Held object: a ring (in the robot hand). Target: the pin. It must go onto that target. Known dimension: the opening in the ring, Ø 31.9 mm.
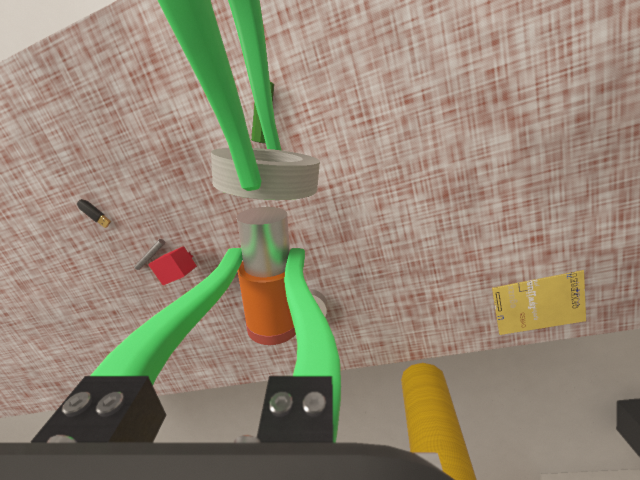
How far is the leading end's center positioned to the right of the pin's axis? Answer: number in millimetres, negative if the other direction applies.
3.5
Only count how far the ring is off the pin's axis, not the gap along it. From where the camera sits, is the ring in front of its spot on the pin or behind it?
behind
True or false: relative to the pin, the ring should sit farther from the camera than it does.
False
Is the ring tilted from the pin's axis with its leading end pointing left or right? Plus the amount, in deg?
7° left
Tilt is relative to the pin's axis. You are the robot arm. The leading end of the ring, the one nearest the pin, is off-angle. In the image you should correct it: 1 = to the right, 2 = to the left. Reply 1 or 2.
1
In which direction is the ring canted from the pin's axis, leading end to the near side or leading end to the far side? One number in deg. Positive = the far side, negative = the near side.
-1
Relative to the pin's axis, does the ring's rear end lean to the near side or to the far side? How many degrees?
1° to the far side
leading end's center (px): (266, 185)
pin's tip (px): (262, 214)
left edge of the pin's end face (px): (236, 217)
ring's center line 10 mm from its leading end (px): (267, 164)
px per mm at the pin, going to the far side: 0.7
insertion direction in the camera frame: [0.00, 0.90, 0.44]
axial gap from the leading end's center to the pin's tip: 13.0 mm
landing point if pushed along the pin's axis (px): (269, 211)
